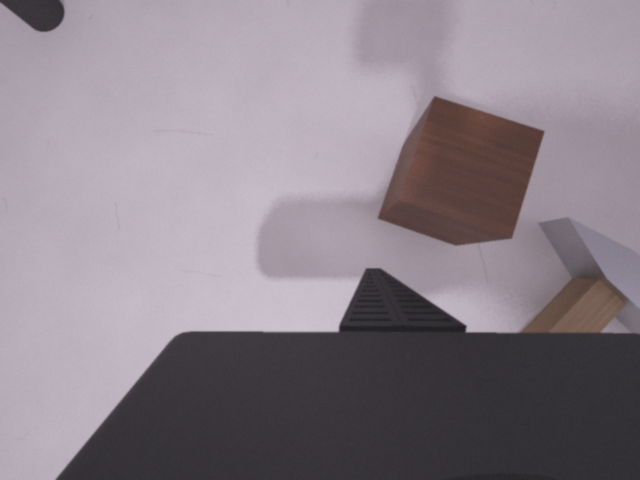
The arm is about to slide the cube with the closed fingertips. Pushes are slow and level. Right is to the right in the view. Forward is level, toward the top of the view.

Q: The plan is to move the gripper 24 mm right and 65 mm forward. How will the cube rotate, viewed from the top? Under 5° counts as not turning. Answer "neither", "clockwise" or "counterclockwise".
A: clockwise

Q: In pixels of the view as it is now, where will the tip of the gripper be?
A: (412, 170)

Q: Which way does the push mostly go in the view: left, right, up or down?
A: up

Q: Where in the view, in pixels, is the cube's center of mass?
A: (446, 182)

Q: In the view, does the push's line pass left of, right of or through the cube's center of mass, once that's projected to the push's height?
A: Left of it
